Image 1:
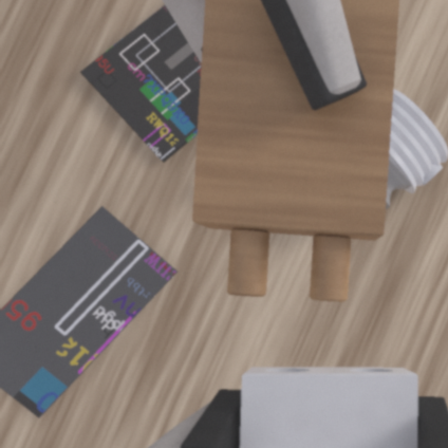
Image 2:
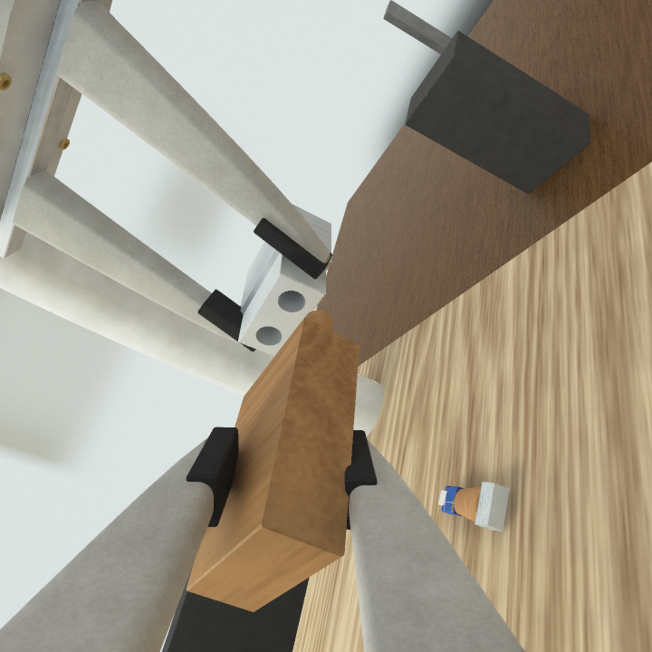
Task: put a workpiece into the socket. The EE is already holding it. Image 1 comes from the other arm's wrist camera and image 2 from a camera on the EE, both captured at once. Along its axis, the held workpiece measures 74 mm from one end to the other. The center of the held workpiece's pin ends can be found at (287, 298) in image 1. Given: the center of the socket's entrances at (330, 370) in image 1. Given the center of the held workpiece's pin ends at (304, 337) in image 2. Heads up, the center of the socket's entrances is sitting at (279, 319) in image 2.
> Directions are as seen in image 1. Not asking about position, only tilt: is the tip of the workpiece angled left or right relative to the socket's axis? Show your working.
Tip at (287, 298)
30 mm back along its center line: (295, 167)
If it were straight, that would be at (290, 169)
The difference has a component of 5.6 px right
At about 4.39 px/mm, that's 5.6 / 4.39 = 1.3 mm
Its rear end leans asin(1.3 / 30) = 2° that way, so its tip points left
So: left
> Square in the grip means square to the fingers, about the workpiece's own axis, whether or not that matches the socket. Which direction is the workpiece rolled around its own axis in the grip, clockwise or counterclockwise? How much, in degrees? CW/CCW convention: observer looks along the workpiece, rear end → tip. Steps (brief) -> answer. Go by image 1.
Across its tip, its midline runs from (227, 294) to (346, 301)
Square in the fingers, that would run from (230, 296) to (338, 299)
So it's rolled about 29° clockwise
So: clockwise, 29 degrees
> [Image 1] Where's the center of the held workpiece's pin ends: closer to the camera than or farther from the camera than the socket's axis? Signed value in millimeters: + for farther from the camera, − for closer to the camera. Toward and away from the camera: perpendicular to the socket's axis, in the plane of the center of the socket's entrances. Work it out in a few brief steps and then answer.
Image 1: tip at (287, 298), socket at (330, 370)
Image 2: tip at (304, 337), socket at (279, 319)
Let g be the gap along the axis, d the offset away from image 1's camera, and s the offset to the right in image 1
s ≈ -9.8 mm
In image 1 it looks 16.3 mm out along the axis: 1.0 g + 0.08 d = 16.3
In image 2 it looks 8.6 mm across the axis (right is positive): 0.93 d - 0.36 s = 8.6
Solving: g = 15.9 mm, d = 5.5 mm
So: +5.5
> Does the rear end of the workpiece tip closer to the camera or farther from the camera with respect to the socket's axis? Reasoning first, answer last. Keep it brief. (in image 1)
If it were straight, the workpiece would be seen about 92° from end-on
It's seen about 87° from end-on
Its rear end leans 92 - 87 = 5° closer to the camera, so its tip points farther from the camera
So: closer
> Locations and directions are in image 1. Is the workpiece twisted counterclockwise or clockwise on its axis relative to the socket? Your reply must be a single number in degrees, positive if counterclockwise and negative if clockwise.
-1
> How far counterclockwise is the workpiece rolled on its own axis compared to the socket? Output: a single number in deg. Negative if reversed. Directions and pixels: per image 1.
-1
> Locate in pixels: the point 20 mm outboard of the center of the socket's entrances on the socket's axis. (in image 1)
(331, 279)
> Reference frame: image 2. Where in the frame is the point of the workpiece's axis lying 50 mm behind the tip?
(277, 474)
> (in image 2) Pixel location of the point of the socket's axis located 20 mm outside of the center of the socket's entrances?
(275, 359)
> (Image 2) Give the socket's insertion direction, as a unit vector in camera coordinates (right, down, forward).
[0.00, -0.66, 0.76]
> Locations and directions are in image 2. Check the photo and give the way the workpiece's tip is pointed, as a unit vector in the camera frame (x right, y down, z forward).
[0.10, -0.65, 0.76]
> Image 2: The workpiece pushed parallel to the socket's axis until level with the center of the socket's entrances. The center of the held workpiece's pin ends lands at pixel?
(306, 306)
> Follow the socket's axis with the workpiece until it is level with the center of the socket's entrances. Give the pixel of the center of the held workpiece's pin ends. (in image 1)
(286, 368)
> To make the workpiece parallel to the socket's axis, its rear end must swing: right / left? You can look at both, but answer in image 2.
right
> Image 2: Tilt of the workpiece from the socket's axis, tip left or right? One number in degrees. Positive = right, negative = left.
+6
